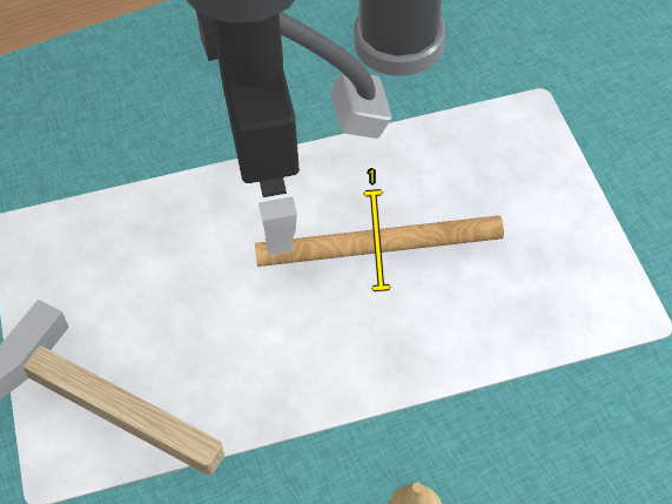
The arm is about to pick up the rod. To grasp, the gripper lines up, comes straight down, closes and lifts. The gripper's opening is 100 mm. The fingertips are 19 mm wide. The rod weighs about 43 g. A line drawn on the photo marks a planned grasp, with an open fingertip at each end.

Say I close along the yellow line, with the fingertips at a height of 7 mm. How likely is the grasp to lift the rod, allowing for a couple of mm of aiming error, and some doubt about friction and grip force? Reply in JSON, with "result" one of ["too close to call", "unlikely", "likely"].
{"result": "likely"}
